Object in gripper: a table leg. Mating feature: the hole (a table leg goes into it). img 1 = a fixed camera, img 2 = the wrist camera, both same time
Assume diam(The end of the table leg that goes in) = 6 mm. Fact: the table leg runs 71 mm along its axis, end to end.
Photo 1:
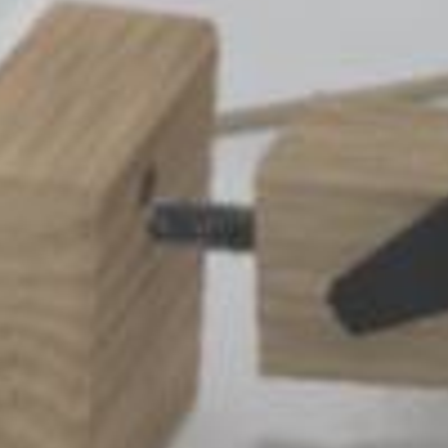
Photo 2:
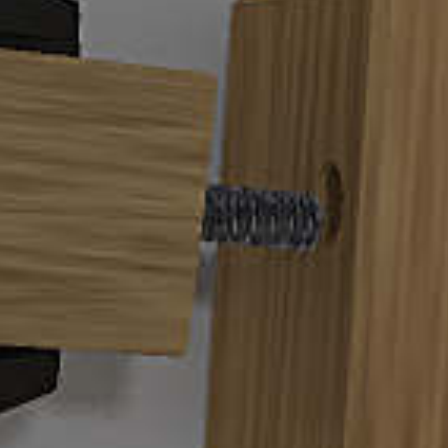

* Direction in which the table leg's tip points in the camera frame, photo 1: [-0.93, -0.10, 0.35]

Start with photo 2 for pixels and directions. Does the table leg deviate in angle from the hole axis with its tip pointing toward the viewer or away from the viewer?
Away

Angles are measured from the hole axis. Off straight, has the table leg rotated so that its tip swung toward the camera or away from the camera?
Away from the camera
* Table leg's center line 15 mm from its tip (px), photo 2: x=167, y=208
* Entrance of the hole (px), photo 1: x=146, y=199
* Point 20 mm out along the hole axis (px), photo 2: x=123, y=193
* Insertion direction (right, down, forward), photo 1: [-0.95, -0.15, 0.27]

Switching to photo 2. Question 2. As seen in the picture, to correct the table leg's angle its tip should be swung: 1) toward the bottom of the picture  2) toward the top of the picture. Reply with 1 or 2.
2

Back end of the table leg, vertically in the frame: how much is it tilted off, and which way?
3°, up
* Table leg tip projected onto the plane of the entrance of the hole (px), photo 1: x=150, y=220
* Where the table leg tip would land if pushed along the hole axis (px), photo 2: x=316, y=222
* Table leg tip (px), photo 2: x=312, y=222
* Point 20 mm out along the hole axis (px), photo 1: x=318, y=224
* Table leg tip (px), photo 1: x=153, y=220

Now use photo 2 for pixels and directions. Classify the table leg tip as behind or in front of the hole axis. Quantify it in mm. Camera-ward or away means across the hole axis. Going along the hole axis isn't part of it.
3.5 mm behind

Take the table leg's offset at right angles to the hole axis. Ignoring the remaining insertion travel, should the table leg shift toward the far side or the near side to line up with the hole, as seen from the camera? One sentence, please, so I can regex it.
It should shift toward the near side.
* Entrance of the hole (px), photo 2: x=328, y=204

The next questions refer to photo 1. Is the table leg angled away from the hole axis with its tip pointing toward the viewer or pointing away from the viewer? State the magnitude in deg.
5° away
